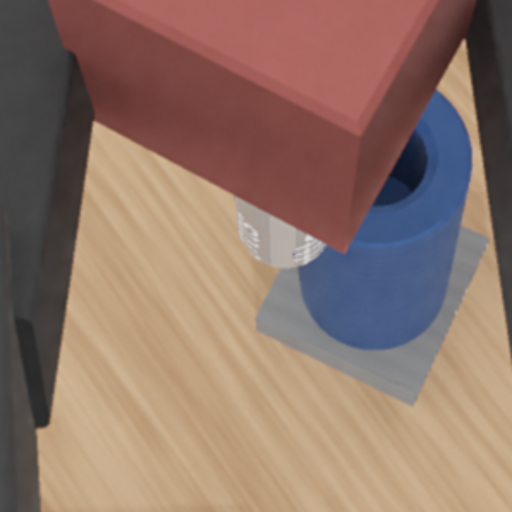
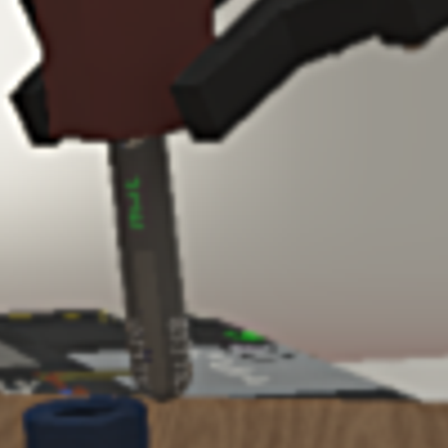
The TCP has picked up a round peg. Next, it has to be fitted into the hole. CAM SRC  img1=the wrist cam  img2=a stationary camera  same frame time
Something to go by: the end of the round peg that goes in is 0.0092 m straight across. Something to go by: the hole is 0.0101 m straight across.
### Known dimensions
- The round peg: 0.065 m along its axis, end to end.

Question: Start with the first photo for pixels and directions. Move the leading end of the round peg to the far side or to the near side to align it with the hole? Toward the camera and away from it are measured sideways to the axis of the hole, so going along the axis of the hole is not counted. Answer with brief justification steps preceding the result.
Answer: The first photo: tip at [285, 232], hole at [377, 155]
The second photo: tip at [164, 401], hole at [84, 408]
Let g be the gap along the axis, d the offset away from the first photo's camera, and s the offset to the right in the first photo
s ≈ -9.5 mm
In the first photo it looks -7.9 mm out along the axis: 0.34 g + 0.94 d + 0.09 s = -7.9
In the second photo it looks 0.1 mm out along the axis: 0.98 g - 0.16 d + 0.13 s = 0.1
Solving: g = 0.1 mm, d = -7.5 mm
=> Far side

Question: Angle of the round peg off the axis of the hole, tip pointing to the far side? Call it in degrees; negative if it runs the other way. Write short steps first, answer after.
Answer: Tip at [285, 232]
50 mm back along its center line: [285, 16]
If it were straight, that would be at [250, 14]
The difference has a component of 3.8 px to the near side
At about 13.58 px/mm, that's 3.8 / 13.58 = 0.3 mm
Its back end leans asin(0.3 / 50) = 0° that way
=> 0

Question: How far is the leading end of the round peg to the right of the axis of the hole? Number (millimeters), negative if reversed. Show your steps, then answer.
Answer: Tip at [285, 232], hole at [377, 155]
Gap along the axis ≈ 0.1 mm
Pushed straight in, it lands at [285, 233]
Its miss has a component of 95.9 px left
Scale that way ≈ 10.14 px/mm
Offset = 95.9 / 10.14 = 9.5 mm
=> -9.5

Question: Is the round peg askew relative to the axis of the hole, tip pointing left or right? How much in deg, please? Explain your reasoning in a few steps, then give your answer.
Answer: Tip at [285, 232]
50 mm back along its center line: [285, 16]
If it were straight, that would be at [250, 14]
The difference has a component of 34.9 px right
At about 15.06 px/mm, that's 34.9 / 15.06 = 2.3 mm
Its back end leans asin(2.3 / 50) = 3° that way, so its tip points left
=> Left, 3°

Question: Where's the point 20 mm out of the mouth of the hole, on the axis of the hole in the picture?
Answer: [379, 77]

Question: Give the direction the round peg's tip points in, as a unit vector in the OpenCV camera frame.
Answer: [0.00, 0.40, 0.92]

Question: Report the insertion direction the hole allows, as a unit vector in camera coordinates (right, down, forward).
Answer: [0.05, 0.40, 0.92]

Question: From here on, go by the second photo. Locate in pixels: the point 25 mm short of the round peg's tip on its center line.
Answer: [147, 238]

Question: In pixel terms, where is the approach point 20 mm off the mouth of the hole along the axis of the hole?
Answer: [74, 278]

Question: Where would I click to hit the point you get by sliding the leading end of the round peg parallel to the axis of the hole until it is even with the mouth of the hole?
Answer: [164, 402]

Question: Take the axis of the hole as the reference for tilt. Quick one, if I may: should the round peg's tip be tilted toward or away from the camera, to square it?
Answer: Away
